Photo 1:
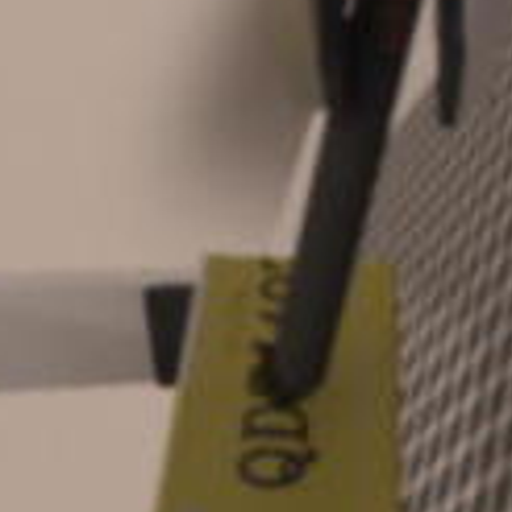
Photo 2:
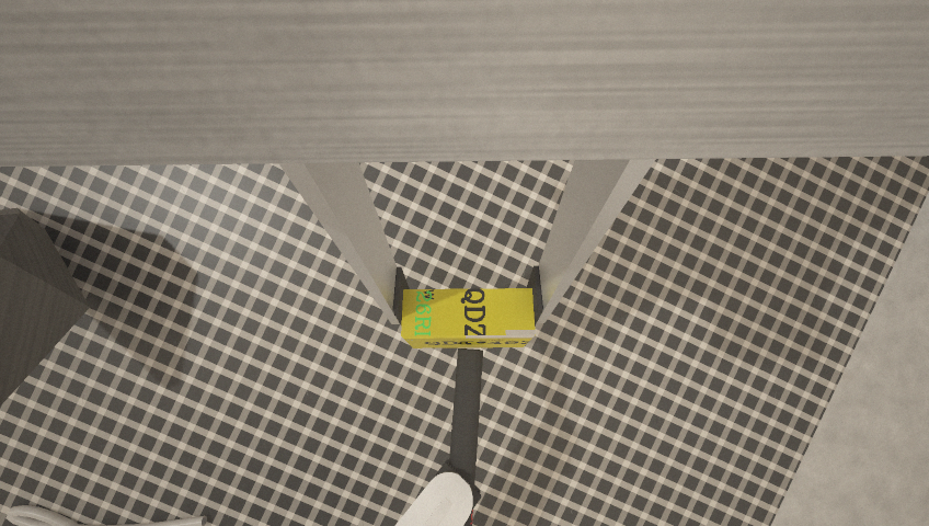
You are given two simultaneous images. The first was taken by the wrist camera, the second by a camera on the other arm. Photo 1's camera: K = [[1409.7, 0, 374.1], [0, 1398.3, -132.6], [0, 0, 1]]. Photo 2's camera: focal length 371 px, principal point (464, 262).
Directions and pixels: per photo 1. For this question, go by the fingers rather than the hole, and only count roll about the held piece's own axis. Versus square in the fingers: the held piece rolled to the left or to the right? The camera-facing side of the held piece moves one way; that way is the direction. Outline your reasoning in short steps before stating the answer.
Across its leading end, its midline runs from (275, 361) to (322, 361)
Square in the fingers, that would run from (275, 357) to (322, 364)
So it's rolled about 11° to the right
Answer: Right
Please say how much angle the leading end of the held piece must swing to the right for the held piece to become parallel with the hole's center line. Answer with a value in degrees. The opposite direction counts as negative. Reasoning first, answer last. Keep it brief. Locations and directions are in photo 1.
Leading end at (299, 361)
30 mm back along its center line: (346, 167)
If it were straight, that would be at (307, 149)
The difference has a component of 39.8 px to the right
At about 9.07 px/mm, that's 39.8 / 9.07 = 4.4 mm
Its rear end leans asin(4.4 / 30) = 8° that way, so its leading end points to the left
Answer: 8
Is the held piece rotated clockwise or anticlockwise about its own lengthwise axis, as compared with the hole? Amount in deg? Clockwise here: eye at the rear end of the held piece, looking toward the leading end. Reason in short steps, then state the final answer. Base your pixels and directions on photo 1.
Across its leading end, its midline runs from (275, 361) to (322, 361)
Matched to the hole, that would run from (275, 357) to (322, 364)
So it's rolled about 12° anticlockwise
Answer: Anticlockwise, 12 deg
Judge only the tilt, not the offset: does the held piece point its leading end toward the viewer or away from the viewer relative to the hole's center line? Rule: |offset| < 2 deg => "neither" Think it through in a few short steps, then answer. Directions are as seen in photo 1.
If it were straight, the held piece would be seen about 48° from end-on
It's seen about 44° from end-on
Its rear end leans 48 - 44 = 4° toward the viewer, so its leading end points away from the viewer
Answer: Away
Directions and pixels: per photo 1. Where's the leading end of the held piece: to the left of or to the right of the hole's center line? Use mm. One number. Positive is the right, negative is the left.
1.3
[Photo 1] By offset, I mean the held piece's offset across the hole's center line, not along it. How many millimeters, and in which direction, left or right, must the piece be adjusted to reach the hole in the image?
1.3 mm, left
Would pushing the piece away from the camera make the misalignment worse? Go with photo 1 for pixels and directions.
No
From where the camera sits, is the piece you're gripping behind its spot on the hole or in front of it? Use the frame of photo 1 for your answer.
In front
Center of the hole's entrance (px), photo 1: (288, 370)
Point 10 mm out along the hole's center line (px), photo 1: (290, 303)
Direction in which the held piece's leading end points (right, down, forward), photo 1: [-0.20, 0.87, 0.45]
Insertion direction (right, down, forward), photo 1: [-0.05, 0.92, 0.38]
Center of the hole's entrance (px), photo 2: (472, 343)
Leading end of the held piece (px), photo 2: (470, 349)
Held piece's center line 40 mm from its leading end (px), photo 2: (462, 462)
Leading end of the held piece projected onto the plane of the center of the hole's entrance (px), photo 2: (470, 343)
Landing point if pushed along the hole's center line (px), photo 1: (298, 374)
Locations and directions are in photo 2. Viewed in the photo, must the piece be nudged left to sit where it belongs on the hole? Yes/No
No
